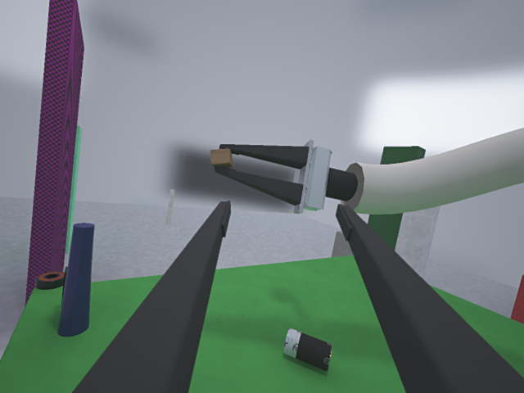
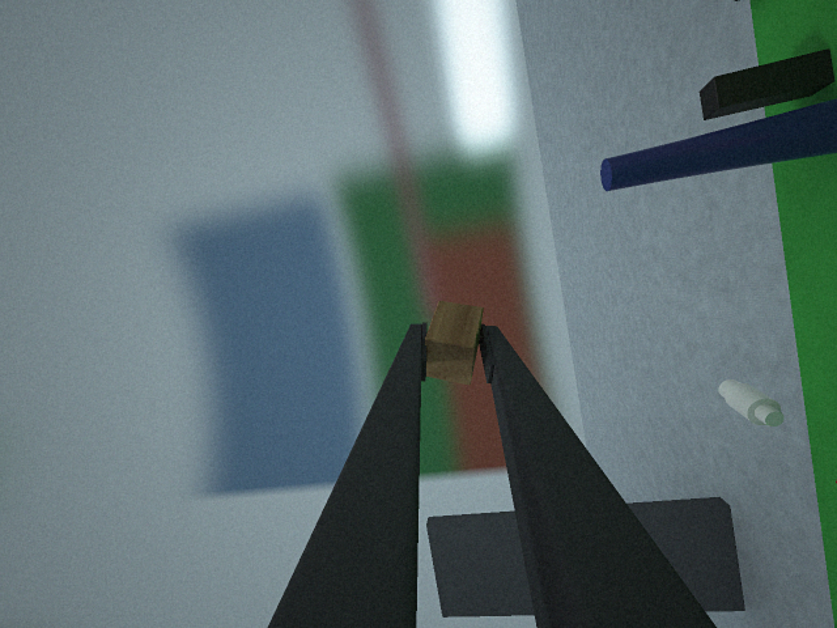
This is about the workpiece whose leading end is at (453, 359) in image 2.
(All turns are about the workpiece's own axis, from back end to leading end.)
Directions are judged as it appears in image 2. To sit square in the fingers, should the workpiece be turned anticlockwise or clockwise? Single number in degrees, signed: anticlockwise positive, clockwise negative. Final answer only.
+14

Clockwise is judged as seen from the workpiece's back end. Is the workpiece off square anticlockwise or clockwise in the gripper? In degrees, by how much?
Clockwise, 14°

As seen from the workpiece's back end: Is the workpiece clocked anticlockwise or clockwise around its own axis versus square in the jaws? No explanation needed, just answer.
Clockwise

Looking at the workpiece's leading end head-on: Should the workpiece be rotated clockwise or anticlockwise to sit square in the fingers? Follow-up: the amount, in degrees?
Clockwise, 14°
